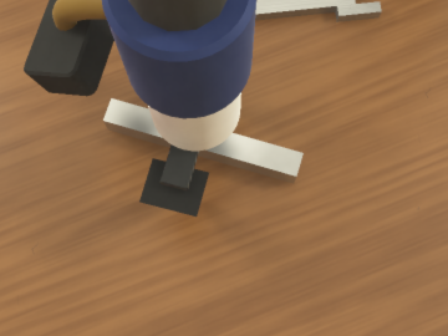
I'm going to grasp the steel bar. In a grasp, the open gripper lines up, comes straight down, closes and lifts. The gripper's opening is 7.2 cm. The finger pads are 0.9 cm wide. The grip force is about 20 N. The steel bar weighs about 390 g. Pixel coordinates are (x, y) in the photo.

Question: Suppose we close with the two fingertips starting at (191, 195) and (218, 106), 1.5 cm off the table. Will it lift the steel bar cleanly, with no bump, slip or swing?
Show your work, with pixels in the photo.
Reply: Way in: clear.
The fingers overlap it by 0.3 cm from their tips.
Width at the pads: 1.8 cm
Once gripped, the pads press on it head-on.
Weight: about 390 g
Center of mass: (203, 141), 0.4 cm horizontally from the middle of where it's gripped
The pads can hold that.
Answer: Yes.
